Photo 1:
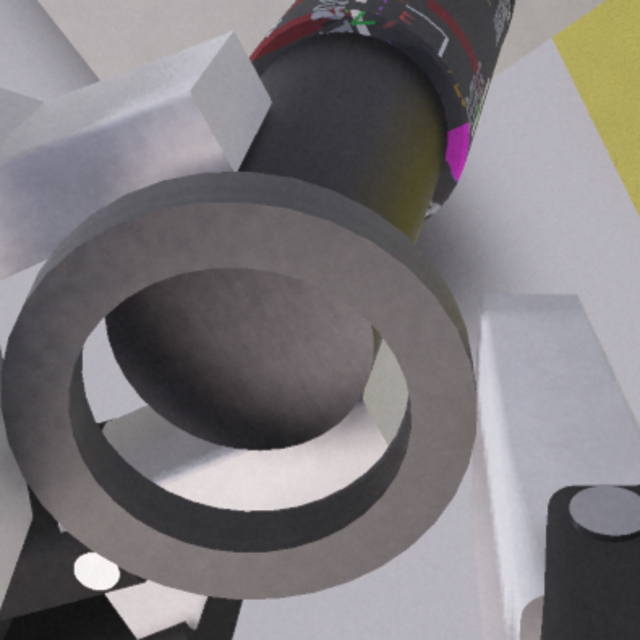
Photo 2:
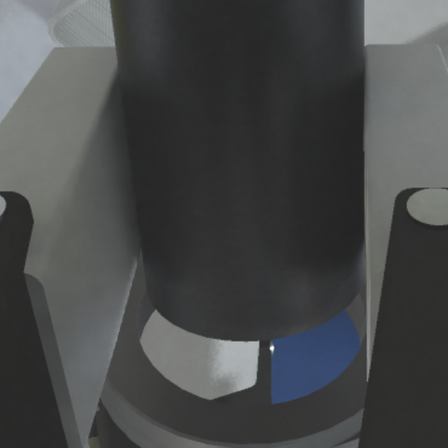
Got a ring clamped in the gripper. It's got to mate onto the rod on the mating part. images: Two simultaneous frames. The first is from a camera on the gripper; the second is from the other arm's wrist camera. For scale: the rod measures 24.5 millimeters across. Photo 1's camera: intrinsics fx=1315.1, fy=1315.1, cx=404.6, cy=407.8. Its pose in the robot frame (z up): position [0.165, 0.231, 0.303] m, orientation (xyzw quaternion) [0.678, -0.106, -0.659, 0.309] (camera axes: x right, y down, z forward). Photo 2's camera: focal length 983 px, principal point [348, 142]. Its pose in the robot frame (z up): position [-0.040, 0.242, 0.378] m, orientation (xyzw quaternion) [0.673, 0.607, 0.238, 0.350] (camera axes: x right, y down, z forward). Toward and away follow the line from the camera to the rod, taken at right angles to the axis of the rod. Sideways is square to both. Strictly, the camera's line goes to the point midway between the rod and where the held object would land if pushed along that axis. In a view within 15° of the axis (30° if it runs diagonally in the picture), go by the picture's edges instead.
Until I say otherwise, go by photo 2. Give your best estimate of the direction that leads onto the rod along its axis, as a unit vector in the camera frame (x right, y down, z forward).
[-0.01, -0.88, -0.47]
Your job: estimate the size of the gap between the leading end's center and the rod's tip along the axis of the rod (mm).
8.0 mm
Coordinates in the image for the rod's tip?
[256, 271]
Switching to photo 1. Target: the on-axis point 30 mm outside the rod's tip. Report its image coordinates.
[125, 540]
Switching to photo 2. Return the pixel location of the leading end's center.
[252, 313]
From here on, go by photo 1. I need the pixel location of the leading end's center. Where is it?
[247, 381]
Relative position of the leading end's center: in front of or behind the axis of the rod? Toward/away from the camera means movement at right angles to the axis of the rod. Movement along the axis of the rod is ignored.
in front
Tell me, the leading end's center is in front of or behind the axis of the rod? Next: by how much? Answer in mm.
in front, 1.6 mm
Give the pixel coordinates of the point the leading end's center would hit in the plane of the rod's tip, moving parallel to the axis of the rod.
[270, 335]
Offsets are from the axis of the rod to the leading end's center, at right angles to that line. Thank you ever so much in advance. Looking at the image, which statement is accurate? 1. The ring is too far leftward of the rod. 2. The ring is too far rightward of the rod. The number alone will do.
2
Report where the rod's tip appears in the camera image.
[237, 335]
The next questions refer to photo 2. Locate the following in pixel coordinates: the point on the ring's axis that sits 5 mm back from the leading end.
[251, 342]
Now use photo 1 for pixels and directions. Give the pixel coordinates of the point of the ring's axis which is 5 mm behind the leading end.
[242, 414]
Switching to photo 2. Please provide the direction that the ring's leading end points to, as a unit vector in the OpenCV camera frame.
[0.09, -0.80, -0.59]
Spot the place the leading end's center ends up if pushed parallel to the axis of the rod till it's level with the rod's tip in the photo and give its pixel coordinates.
[248, 257]
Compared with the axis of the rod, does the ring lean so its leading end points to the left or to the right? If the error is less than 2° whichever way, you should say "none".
right
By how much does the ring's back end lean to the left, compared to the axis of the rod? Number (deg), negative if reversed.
4
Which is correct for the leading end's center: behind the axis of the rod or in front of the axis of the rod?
behind
